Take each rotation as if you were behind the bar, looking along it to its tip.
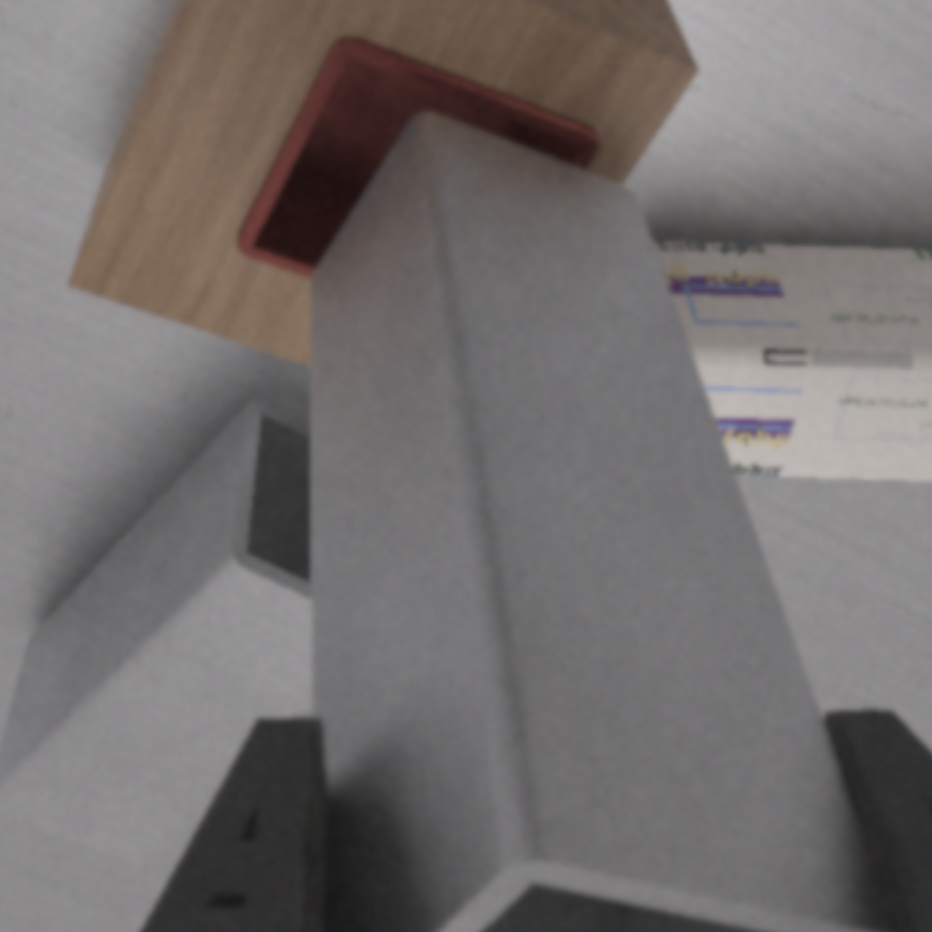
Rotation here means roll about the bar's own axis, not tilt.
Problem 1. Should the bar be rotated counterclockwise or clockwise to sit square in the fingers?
counterclockwise
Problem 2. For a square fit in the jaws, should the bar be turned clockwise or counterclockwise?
counterclockwise
